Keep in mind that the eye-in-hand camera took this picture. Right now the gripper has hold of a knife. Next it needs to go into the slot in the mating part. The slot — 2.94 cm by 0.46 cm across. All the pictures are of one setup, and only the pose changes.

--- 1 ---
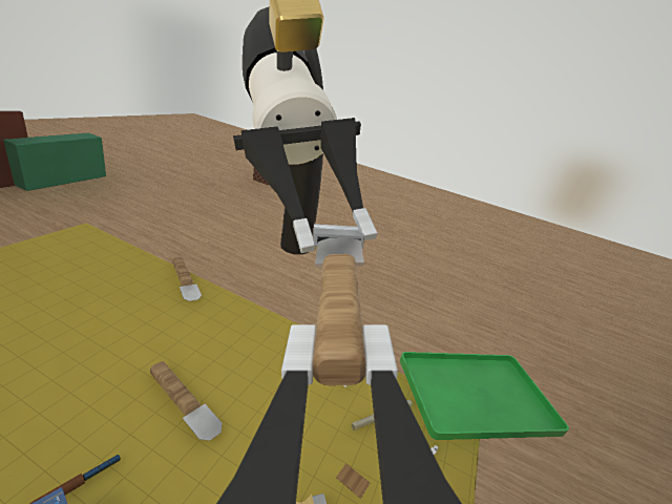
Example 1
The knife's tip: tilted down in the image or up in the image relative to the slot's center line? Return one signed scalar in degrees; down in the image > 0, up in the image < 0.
-11
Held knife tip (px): [339, 238]
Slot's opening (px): [339, 241]
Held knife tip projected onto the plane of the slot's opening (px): [339, 237]

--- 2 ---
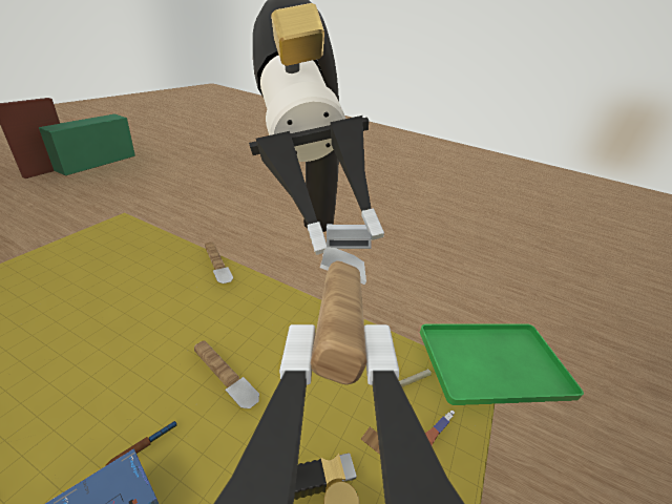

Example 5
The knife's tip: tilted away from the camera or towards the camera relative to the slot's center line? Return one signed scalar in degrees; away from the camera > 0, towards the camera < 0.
0
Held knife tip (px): [344, 252]
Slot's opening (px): [348, 243]
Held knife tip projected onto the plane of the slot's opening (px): [344, 241]

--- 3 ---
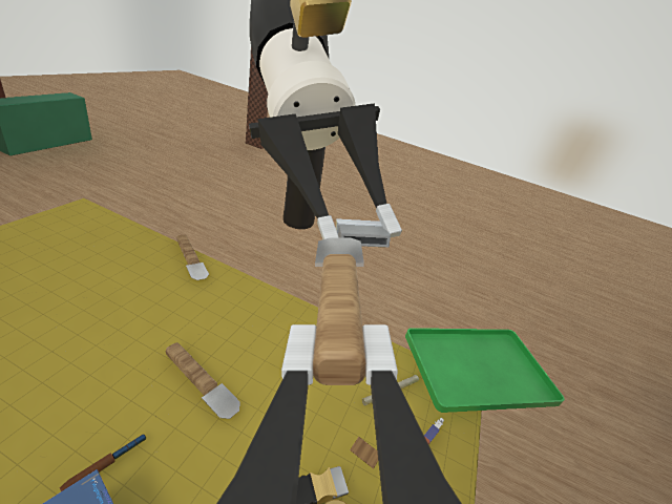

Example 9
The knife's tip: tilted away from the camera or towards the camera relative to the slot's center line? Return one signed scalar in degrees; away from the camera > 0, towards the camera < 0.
-4
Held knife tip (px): [339, 238]
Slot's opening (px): [365, 240]
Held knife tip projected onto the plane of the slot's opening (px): [339, 237]

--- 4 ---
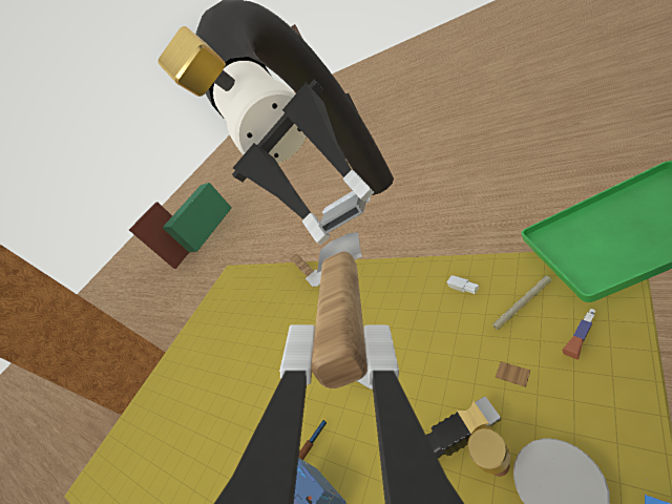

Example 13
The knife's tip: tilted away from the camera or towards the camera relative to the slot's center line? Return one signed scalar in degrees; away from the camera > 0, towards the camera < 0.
7
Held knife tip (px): [339, 238]
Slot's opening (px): [340, 219]
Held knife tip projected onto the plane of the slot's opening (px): [344, 225]

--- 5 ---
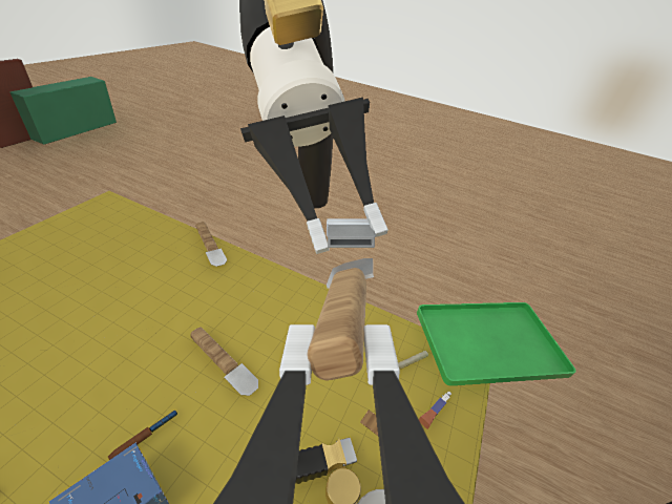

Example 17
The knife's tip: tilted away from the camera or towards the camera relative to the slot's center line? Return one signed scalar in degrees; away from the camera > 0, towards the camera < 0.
10
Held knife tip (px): [353, 261]
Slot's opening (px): [351, 242]
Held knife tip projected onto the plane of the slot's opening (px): [352, 252]

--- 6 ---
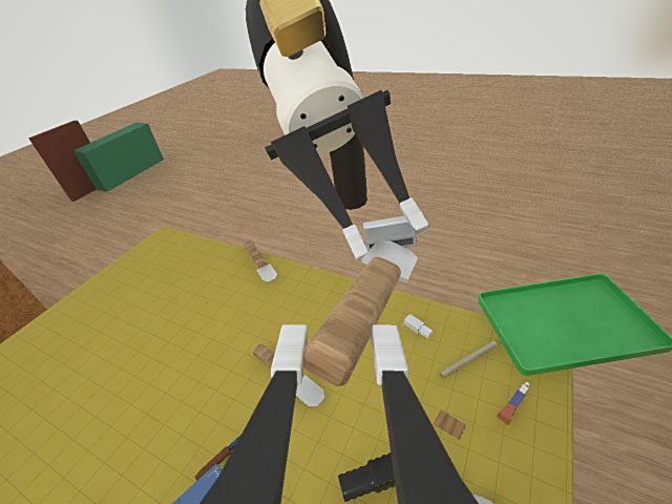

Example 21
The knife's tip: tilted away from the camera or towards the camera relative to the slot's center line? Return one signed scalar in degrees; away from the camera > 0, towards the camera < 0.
6
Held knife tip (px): [399, 246]
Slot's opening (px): [391, 244]
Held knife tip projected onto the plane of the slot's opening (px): [398, 240]

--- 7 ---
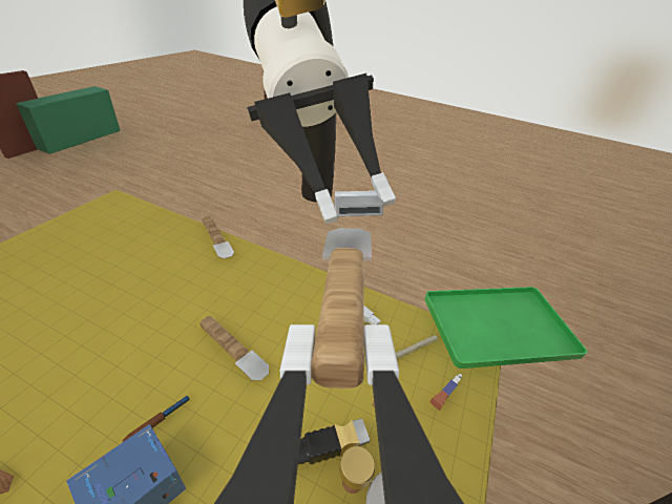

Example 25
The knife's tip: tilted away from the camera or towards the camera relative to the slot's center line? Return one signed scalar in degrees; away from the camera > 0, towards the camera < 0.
-4
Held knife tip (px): [349, 229]
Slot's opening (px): [359, 210]
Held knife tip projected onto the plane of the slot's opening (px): [348, 217]

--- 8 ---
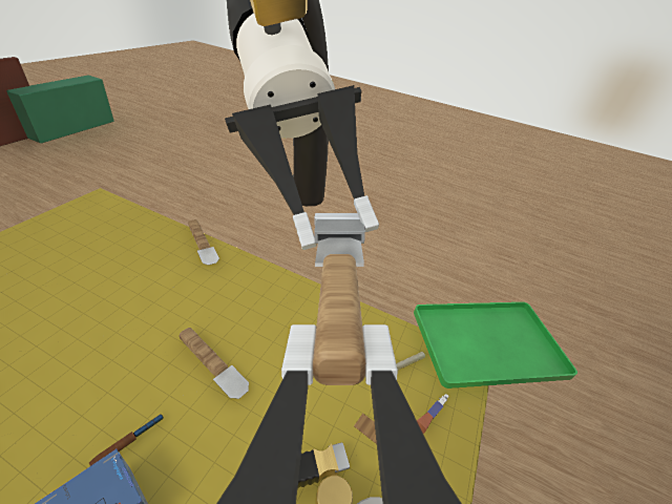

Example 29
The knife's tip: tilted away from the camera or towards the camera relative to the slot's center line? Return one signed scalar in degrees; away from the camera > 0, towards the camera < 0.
0
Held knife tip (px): [339, 238]
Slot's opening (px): [339, 237]
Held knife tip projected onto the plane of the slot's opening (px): [339, 237]
